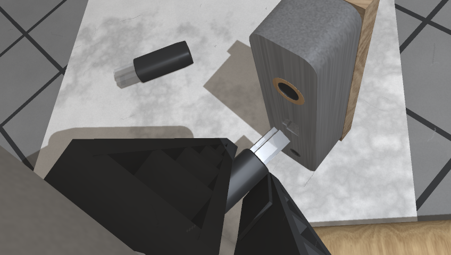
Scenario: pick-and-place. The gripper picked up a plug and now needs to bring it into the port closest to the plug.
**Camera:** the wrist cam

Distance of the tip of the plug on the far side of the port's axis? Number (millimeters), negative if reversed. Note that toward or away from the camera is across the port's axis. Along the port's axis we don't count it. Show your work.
Tip at (281, 136), port at (292, 127)
Gap along the axis ≈ 7.6 mm
Pushed straight in, it lands at (292, 123)
Its miss has a component of 3.1 px toward the camera
Scale that way ≈ 0.71 px/mm
Offset = 3.1 / 0.71 = 4.4 mm
Answer: -4.4
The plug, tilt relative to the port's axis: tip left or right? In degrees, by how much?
8° right
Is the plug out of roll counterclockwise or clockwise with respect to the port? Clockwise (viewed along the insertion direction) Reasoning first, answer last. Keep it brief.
Across its tip, its midline runs from (274, 128) to (288, 144)
Matched to the port, that would run from (274, 130) to (289, 143)
So it's rolled about 26° clockwise
Answer: Clockwise
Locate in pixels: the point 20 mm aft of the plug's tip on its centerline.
(248, 168)
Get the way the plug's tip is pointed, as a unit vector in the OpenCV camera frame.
[0.73, -0.66, 0.17]
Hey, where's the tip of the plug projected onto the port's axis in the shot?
(282, 140)
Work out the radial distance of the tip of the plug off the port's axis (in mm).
4.5
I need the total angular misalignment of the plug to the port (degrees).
8
